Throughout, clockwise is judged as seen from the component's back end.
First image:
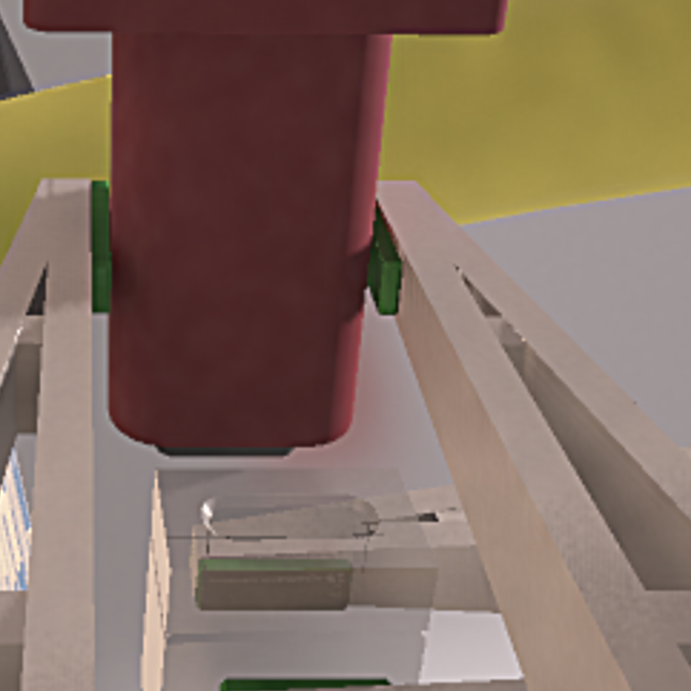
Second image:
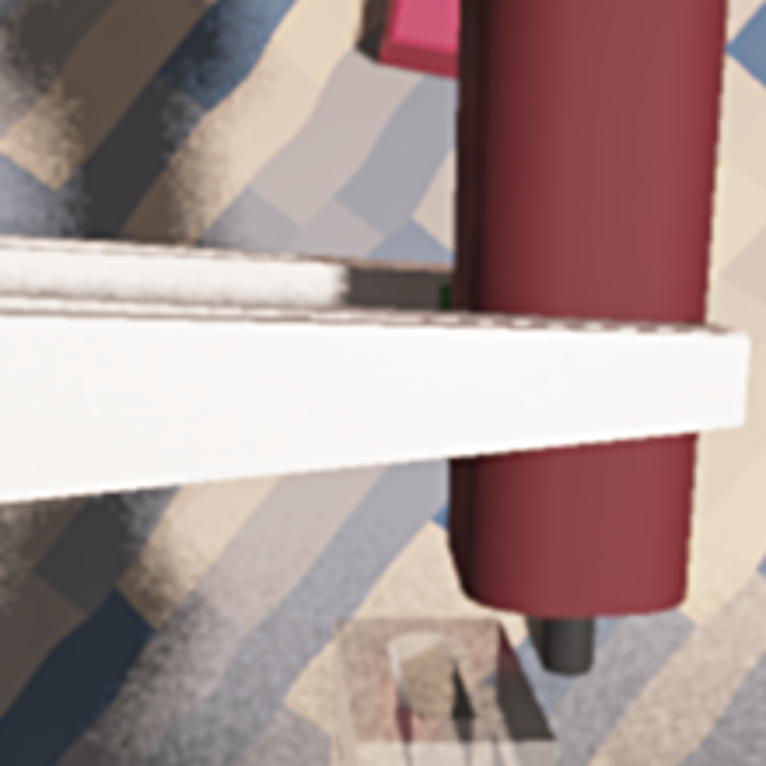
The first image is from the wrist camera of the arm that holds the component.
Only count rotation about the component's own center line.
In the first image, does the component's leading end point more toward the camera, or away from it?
Away
